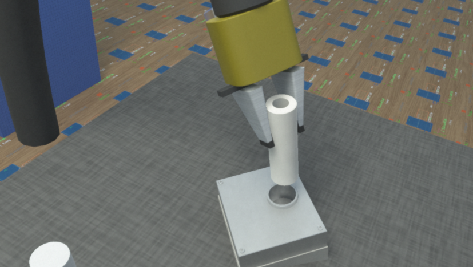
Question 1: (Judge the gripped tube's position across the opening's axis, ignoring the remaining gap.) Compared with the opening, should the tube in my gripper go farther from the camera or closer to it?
It should go closer to the camera.

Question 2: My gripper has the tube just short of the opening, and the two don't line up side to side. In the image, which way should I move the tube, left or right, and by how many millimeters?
Left, 3.9 mm

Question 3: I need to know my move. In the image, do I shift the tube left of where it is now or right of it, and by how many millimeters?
Left of it, 3.9 mm
